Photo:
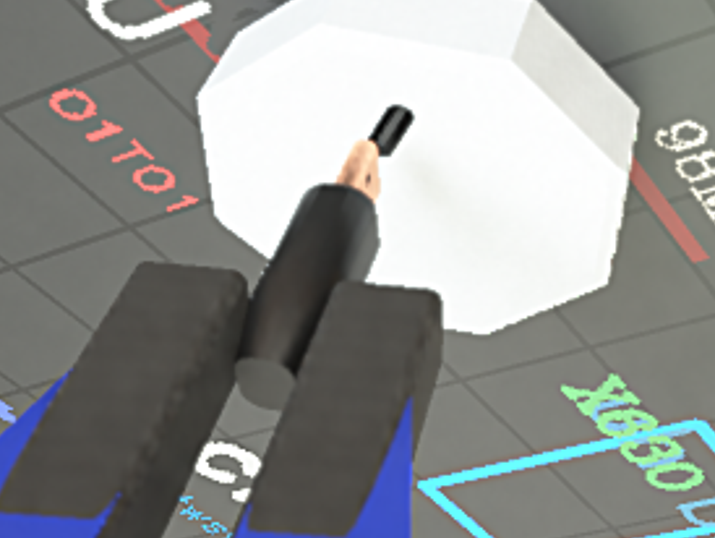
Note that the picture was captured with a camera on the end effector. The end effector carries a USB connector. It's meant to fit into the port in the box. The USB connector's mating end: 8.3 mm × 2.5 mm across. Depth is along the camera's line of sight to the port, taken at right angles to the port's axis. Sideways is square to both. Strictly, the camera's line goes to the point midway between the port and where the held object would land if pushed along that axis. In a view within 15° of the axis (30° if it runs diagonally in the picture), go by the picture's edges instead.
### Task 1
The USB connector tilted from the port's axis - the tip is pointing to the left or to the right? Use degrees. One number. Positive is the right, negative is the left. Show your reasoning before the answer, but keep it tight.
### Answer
Tip at [367, 166]
20 mm back along its center line: [292, 328]
If it were straight, that would be at [295, 326]
The difference has a component of 1.7 px to the left
At about 11.84 px/mm, that's 1.7 / 11.84 = 0.1 mm
Its tail end leans asin(0.1 / 20) = 0° that way
Answer: 0

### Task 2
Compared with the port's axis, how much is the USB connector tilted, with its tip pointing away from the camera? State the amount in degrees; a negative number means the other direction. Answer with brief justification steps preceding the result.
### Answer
If it were straight, the USB connector would be seen about 49° from end-on
It's seen about 50° from end-on
Its tail end leans 50 - 49 = 1° further from the camera, so its tip points nearer to the camera
Answer: -1

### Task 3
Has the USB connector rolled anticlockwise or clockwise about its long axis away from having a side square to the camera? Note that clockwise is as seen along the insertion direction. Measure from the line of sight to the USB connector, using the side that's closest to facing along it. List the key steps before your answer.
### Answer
Across its tip, its midline runs from [355, 164] to [380, 168]
Square to the camera, that would run from [355, 161] to [379, 171]
So it's rolled about 20° anticlockwise
Answer: Anticlockwise

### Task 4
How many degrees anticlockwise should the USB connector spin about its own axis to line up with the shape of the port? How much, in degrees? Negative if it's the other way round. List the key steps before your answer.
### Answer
Across its tip, its midline runs from [355, 164] to [380, 168]
Matched to the port, that would run from [356, 160] to [379, 171]
So it's rolled about 26° anticlockwise
Answer: -26

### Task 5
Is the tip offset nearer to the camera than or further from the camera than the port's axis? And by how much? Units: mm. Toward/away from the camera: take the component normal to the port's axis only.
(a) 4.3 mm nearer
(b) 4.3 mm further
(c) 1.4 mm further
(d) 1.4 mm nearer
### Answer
c

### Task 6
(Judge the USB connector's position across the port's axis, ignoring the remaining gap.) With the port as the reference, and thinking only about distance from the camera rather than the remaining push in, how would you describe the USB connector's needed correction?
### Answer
Closer to the camera

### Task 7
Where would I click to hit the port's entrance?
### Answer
[389, 131]

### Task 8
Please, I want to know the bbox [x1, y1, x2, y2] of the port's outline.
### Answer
[364, 103, 414, 158]

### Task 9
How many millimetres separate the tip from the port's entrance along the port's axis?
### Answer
4.1 mm

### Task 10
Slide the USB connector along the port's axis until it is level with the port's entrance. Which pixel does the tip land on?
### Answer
[380, 137]
